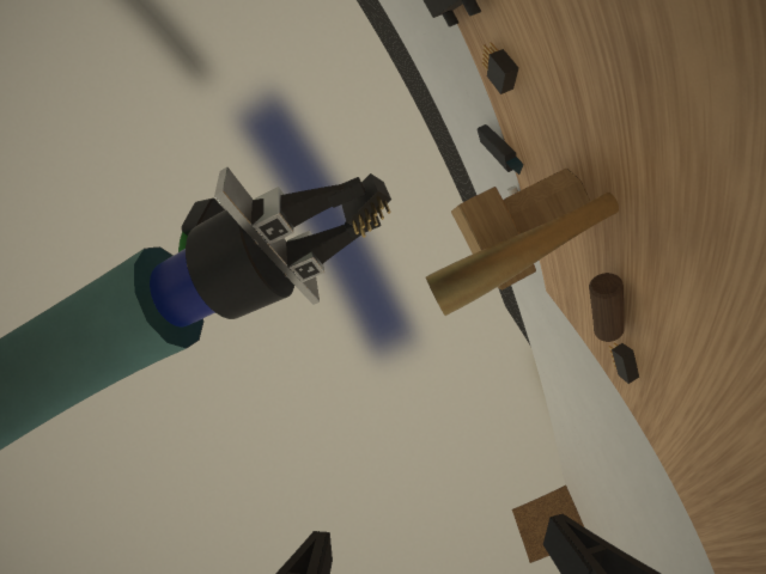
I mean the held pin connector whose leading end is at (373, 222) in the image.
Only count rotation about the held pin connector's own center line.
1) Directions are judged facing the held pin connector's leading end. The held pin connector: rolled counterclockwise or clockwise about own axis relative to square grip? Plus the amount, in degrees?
counterclockwise, 28 degrees

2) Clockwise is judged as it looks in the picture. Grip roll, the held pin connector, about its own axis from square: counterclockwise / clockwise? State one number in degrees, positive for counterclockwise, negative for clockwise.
28

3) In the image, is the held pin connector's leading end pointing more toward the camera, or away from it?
toward
